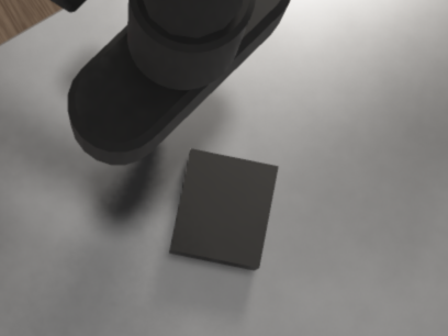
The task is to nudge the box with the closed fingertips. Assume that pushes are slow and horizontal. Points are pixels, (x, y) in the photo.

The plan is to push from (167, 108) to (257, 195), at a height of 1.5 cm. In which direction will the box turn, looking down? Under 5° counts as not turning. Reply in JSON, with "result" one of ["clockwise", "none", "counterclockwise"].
{"result": "clockwise"}
